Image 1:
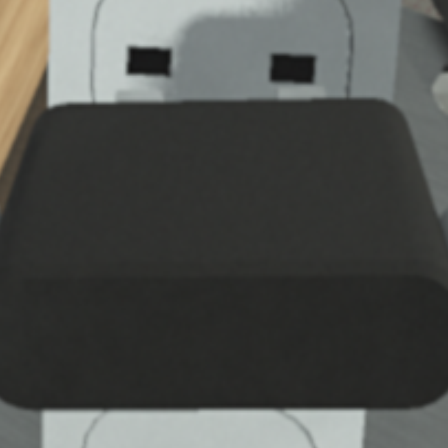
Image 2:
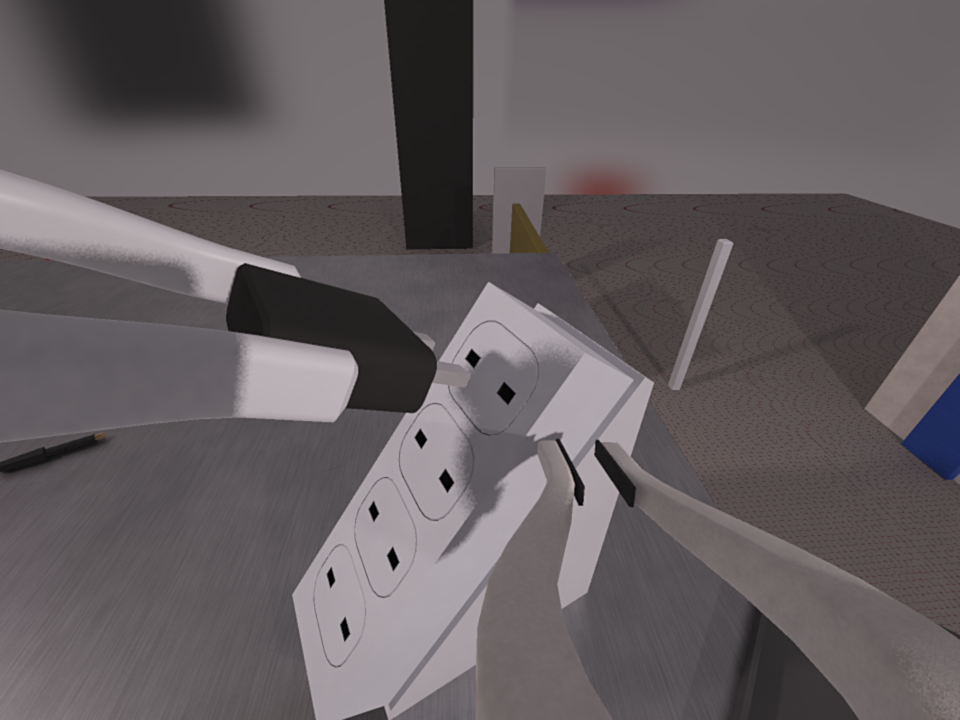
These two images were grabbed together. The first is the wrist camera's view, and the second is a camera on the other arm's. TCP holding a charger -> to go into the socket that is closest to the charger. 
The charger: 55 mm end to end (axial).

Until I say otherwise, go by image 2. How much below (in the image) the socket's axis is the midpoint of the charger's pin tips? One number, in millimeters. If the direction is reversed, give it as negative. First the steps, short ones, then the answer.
Tip at (445, 359), socket at (488, 374)
Gap along the axis ≈ 19.1 mm
Pushed straight in, it lands at (488, 375)
Its miss has a component of 0.4 px down in the image
Scale that way ≈ 3.0 px/mm
Offset = 0.4 / 3.0 = 0.1 mm
=> 0.1

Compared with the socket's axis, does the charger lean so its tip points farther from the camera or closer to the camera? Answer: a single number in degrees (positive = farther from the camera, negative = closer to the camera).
-2

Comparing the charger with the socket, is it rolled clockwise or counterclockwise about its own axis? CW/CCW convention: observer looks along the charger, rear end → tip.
counterclockwise

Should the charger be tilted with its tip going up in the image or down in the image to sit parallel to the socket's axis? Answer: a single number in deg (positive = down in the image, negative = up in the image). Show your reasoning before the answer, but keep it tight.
Tip at (445, 359)
50 mm back along its center line: (267, 326)
If it were straight, that would be at (278, 296)
The difference has a component of 32.3 px down in the image
At about 4.46 px/mm, that's 32.3 / 4.46 = 7.2 mm
Its rear end leans asin(7.2 / 50) = 8° that way, so its tip points up in the image
=> 8

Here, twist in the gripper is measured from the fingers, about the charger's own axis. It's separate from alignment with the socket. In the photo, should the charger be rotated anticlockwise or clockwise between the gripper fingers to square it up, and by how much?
It should be rotated 2° clockwise between the fingers.

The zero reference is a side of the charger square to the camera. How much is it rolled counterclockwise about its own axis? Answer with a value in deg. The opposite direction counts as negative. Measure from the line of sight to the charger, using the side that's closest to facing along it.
-20
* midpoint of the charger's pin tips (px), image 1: (220, 100)
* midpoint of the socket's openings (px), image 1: (220, 65)
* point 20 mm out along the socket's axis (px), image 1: (219, 101)
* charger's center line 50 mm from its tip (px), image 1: (216, 312)
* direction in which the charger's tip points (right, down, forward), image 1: [0.05, -0.39, 0.92]
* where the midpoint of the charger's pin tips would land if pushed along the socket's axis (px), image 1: (221, 65)
